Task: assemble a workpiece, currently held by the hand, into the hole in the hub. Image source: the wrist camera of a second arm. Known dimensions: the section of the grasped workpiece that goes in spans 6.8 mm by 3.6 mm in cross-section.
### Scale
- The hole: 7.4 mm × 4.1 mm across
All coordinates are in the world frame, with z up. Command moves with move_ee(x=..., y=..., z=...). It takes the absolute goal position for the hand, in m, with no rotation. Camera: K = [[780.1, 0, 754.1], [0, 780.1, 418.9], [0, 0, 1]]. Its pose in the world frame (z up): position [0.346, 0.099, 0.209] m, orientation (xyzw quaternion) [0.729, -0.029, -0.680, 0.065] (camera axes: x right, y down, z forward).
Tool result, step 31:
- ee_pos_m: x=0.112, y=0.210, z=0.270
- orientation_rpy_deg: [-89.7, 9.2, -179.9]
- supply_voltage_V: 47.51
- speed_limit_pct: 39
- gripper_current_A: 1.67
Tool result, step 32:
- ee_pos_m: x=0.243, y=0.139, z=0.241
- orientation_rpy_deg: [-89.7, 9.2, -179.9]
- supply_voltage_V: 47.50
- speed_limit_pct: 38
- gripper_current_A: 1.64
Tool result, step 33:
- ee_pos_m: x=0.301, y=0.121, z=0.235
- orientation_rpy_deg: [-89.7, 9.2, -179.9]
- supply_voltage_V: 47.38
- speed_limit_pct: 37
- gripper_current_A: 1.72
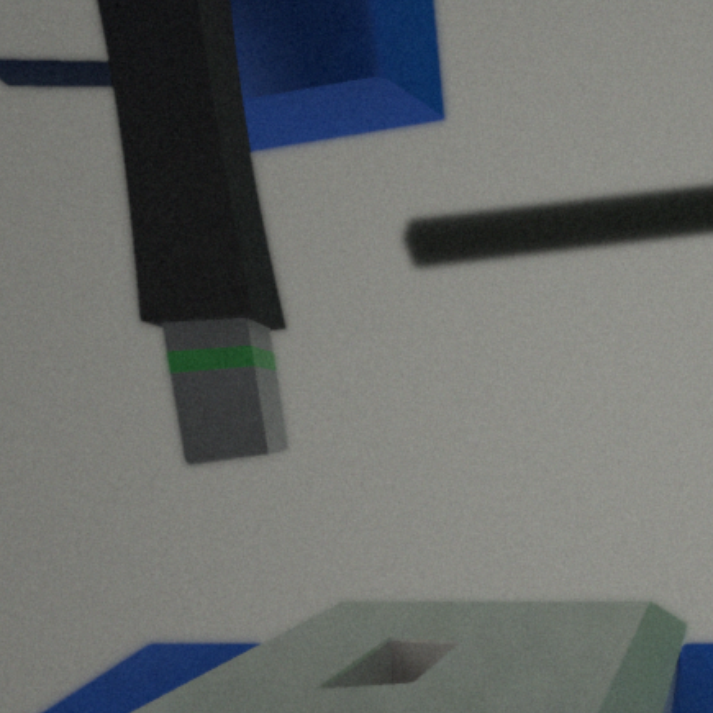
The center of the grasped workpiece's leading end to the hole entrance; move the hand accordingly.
move_ee(x=0.304, y=0.109, z=0.227)

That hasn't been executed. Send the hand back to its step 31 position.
move_ee(x=0.112, y=0.210, z=0.270)

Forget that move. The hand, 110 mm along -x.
move_ee(x=0.191, y=0.121, z=0.235)
